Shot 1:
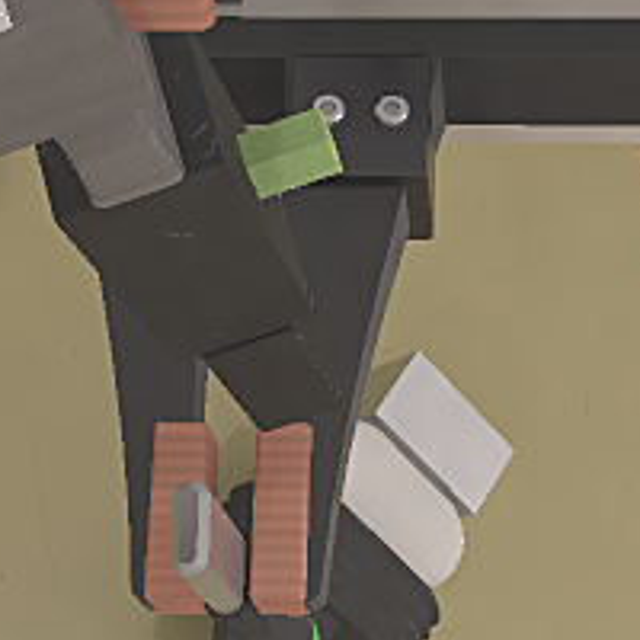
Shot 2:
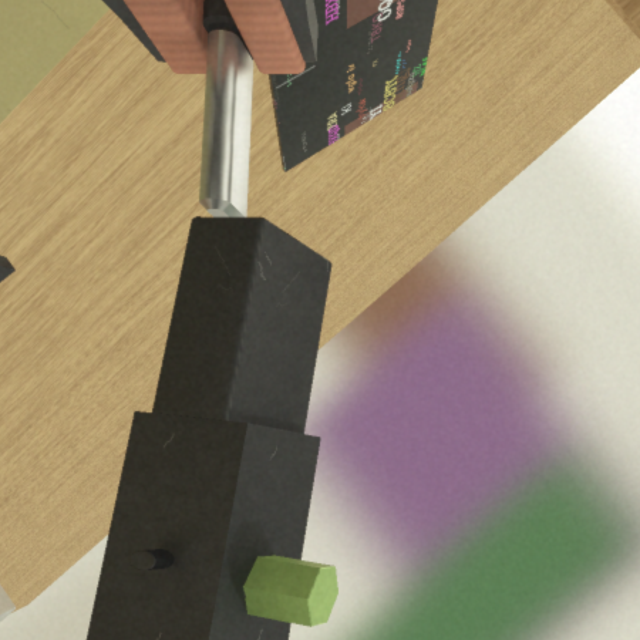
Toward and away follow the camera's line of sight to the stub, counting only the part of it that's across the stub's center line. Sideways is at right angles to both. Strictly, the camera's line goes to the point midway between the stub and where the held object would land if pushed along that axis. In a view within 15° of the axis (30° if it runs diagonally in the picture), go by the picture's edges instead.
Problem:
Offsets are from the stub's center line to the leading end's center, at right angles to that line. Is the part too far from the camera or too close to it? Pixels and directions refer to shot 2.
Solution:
Too close to the camera, by 18.7 mm.

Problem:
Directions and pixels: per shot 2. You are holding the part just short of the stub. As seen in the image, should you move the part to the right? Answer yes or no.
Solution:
No

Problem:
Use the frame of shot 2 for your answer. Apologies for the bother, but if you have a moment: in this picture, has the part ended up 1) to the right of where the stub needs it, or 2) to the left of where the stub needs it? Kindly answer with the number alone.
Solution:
1

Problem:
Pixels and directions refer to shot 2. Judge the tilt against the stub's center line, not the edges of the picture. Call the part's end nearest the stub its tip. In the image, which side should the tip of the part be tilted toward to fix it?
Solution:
Left

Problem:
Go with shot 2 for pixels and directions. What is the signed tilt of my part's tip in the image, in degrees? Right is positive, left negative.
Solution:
8°

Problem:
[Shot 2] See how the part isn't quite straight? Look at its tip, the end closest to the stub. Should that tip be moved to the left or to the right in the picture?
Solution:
Left
